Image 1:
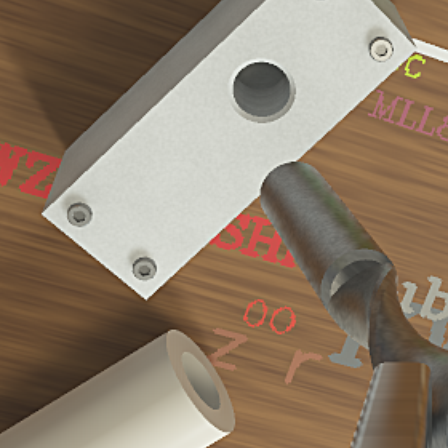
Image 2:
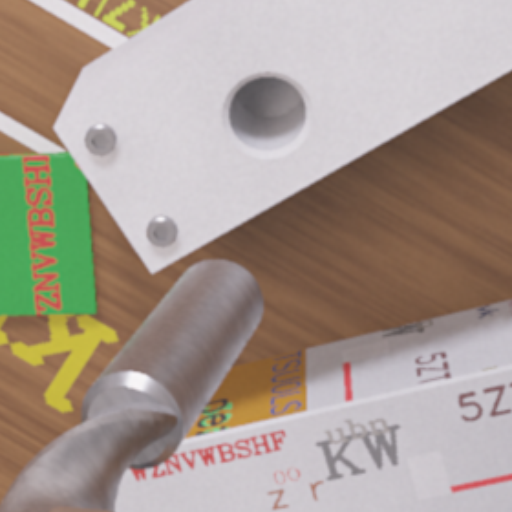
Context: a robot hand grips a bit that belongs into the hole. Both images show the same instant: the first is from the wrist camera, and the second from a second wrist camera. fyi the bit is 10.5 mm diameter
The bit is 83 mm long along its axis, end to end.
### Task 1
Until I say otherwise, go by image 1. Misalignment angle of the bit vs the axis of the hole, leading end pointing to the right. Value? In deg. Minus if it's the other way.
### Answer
-12
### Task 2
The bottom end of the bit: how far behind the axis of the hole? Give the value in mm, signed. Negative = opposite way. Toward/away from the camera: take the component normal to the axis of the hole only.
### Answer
-4
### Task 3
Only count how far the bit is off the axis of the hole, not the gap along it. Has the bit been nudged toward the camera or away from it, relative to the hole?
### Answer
Toward it
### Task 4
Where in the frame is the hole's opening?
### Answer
(261, 91)
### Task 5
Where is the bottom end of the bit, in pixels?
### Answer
(291, 191)
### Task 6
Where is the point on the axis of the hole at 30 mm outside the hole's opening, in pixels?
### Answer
(265, 137)
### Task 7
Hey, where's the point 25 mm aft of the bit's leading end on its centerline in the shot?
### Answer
(335, 252)
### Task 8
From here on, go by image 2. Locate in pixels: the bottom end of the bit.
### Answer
(221, 298)
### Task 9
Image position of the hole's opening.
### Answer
(267, 115)
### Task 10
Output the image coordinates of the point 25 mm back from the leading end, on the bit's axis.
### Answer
(163, 377)
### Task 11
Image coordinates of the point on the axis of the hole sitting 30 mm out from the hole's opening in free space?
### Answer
(263, 173)
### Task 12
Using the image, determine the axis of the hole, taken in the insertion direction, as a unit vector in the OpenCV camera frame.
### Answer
[0.19, -0.37, 0.91]
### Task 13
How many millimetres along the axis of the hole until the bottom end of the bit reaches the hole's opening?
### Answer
68 mm
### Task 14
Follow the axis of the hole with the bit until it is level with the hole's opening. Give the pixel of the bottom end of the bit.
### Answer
(240, 137)
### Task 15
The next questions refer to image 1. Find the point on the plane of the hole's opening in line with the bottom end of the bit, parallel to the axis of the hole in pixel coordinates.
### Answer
(277, 71)
